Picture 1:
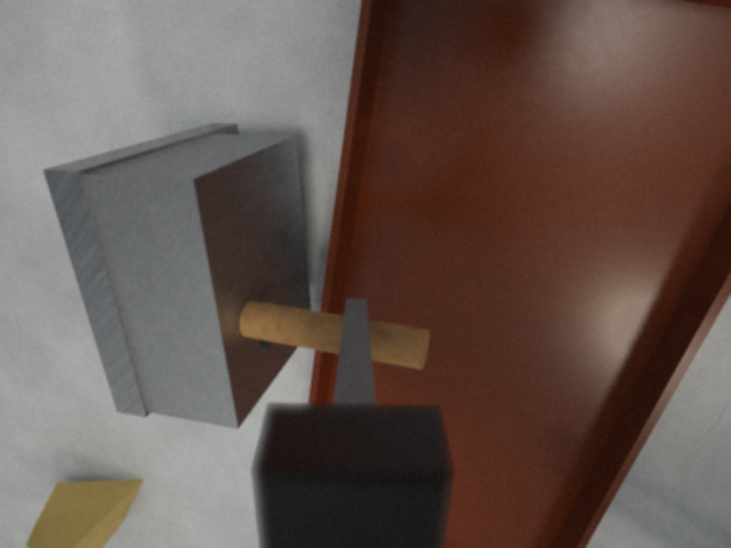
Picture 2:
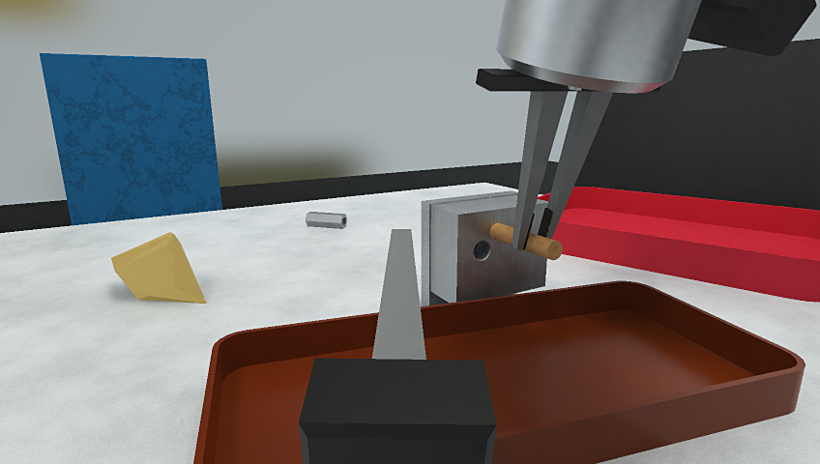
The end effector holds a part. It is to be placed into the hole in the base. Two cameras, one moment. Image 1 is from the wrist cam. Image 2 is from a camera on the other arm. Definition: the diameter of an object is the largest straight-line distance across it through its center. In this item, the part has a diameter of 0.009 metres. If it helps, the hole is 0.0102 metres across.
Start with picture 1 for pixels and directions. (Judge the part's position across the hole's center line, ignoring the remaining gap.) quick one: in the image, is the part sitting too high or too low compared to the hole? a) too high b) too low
a
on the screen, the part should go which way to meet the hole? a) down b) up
a
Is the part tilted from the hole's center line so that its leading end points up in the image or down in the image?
Up
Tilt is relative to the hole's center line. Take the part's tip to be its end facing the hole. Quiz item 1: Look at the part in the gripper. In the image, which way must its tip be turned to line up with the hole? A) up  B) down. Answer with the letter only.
B
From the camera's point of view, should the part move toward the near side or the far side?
Toward the far side.
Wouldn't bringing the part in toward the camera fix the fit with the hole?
No
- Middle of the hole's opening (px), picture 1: (269, 330)
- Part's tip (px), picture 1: (249, 318)
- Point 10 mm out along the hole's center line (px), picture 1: (303, 334)
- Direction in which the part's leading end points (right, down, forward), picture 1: [-0.95, -0.13, 0.27]
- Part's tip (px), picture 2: (496, 231)
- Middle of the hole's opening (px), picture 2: (482, 250)
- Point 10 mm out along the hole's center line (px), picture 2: (494, 255)
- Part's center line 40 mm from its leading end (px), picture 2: (549, 248)
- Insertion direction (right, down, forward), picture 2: [-0.48, -0.22, 0.85]
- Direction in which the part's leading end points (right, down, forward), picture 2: [-0.44, -0.20, 0.87]
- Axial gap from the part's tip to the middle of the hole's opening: 0.4 mm
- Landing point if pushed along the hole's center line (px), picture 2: (496, 231)
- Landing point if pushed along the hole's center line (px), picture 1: (247, 318)
